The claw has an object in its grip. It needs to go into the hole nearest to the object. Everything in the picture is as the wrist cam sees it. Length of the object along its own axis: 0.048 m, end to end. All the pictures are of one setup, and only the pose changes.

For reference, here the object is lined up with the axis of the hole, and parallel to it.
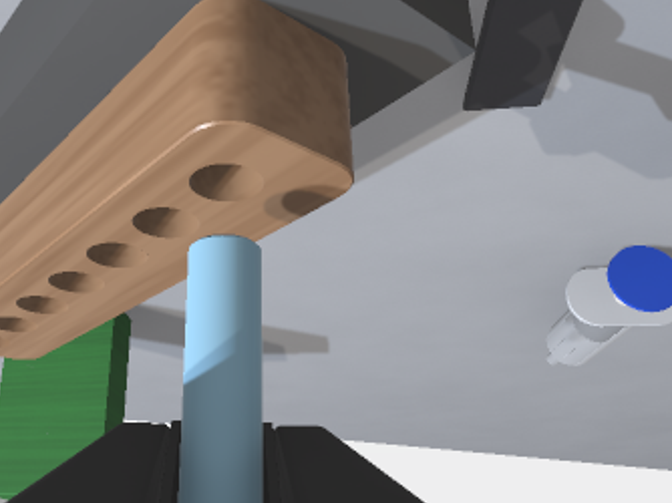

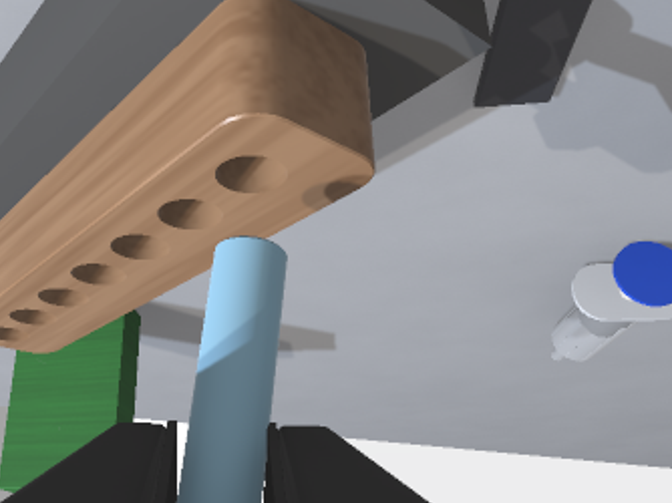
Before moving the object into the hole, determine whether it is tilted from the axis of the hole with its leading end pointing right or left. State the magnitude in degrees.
7 deg right
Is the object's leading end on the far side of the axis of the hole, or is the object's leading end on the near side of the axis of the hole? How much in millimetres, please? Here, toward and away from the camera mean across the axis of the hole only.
2 mm to the near side
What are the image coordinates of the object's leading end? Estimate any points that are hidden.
[251, 250]
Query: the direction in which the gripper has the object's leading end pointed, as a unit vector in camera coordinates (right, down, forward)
[0.13, -0.90, 0.42]
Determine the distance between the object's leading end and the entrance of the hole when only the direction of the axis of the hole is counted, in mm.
12

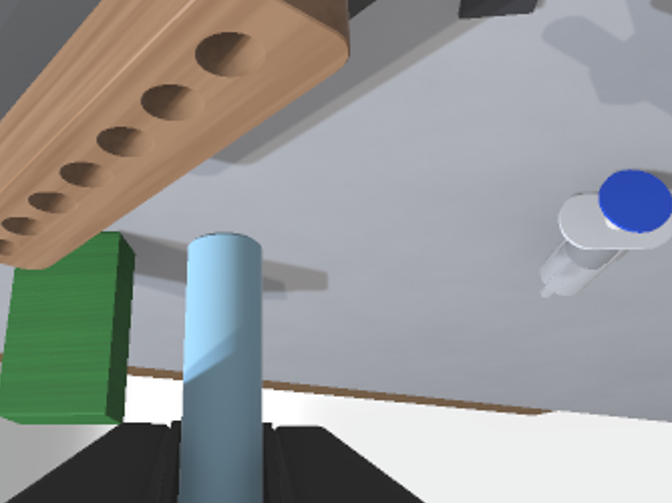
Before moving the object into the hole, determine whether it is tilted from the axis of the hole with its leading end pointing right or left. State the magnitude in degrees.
0 deg
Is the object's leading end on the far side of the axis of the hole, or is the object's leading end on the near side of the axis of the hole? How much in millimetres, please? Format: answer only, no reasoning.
0 mm
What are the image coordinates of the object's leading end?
[225, 245]
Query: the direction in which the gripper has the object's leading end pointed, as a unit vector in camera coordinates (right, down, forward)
[0.02, -0.93, 0.37]
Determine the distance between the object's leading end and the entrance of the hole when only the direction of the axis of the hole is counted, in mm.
29

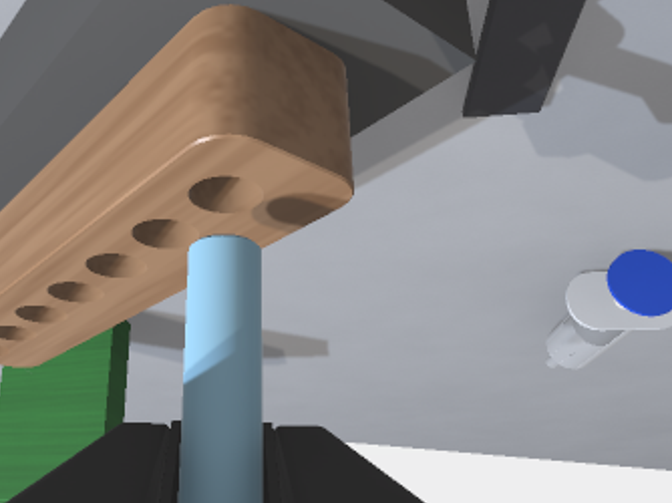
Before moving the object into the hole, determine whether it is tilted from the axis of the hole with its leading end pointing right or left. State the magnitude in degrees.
0 deg
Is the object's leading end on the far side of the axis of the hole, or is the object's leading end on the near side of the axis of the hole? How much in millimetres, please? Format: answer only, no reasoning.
0 mm
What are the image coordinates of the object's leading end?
[225, 248]
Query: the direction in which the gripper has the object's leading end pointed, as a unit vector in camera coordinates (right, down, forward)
[0.02, -0.91, 0.41]
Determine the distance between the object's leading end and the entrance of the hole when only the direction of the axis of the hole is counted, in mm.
8

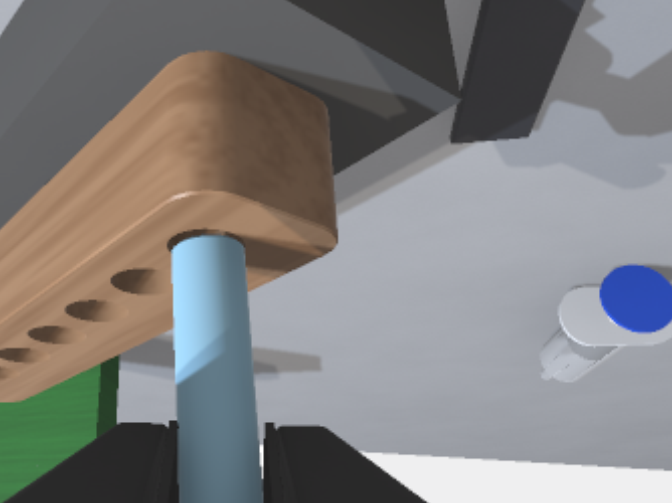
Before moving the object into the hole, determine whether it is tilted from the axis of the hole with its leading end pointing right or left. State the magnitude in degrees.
3 deg left
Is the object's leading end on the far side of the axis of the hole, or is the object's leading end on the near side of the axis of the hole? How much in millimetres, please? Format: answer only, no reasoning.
0 mm
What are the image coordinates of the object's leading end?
[207, 248]
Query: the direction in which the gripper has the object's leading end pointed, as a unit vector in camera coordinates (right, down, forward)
[-0.06, -0.91, 0.41]
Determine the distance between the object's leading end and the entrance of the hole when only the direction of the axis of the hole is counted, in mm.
0

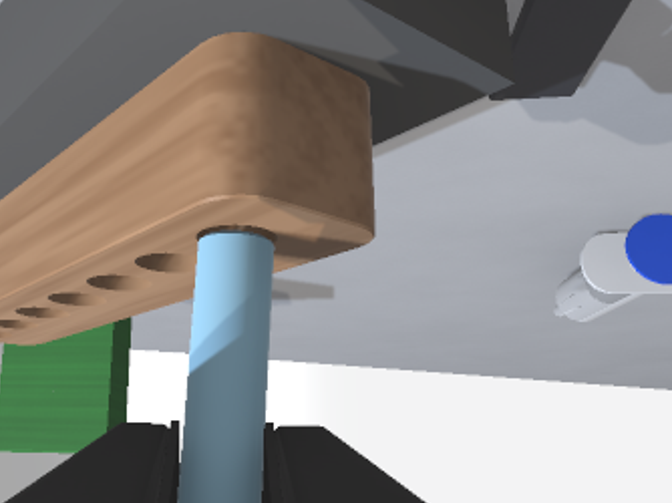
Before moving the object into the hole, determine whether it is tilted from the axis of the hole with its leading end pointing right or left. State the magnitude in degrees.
3 deg right
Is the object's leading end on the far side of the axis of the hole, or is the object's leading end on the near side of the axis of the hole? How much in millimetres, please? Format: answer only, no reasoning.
0 mm
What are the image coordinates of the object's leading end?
[236, 241]
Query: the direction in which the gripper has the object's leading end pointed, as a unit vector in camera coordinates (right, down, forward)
[0.07, -0.96, 0.28]
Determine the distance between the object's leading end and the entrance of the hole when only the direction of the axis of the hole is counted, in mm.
0

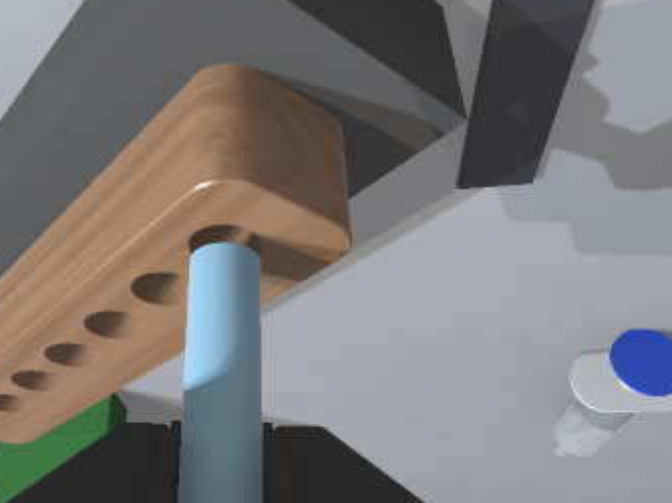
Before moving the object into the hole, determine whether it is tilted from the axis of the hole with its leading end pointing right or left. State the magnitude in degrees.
0 deg
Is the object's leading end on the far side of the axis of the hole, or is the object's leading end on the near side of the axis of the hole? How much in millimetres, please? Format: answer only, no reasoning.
0 mm
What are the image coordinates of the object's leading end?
[225, 258]
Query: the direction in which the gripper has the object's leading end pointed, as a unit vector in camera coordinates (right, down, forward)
[0.01, -0.85, 0.53]
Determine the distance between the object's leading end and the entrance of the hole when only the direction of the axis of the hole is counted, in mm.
2

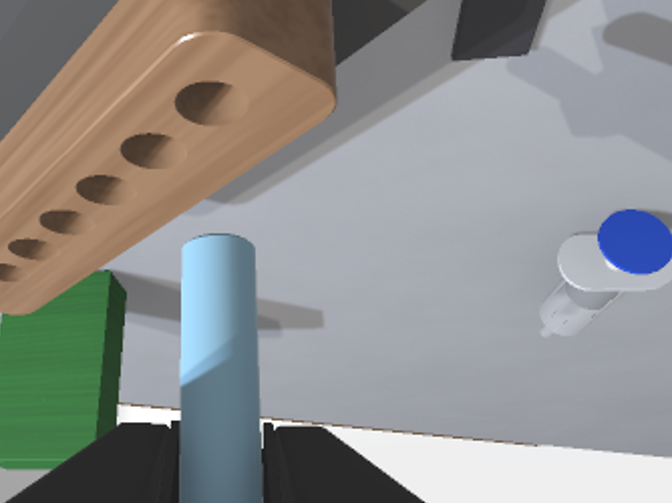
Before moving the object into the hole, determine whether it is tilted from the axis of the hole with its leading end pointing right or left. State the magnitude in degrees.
2 deg left
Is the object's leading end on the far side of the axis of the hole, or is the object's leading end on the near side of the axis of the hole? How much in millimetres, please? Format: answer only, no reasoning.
3 mm to the far side
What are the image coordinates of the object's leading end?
[218, 246]
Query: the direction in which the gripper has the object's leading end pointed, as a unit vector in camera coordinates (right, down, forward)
[-0.01, -0.92, 0.39]
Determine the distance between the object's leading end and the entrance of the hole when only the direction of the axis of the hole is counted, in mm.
20
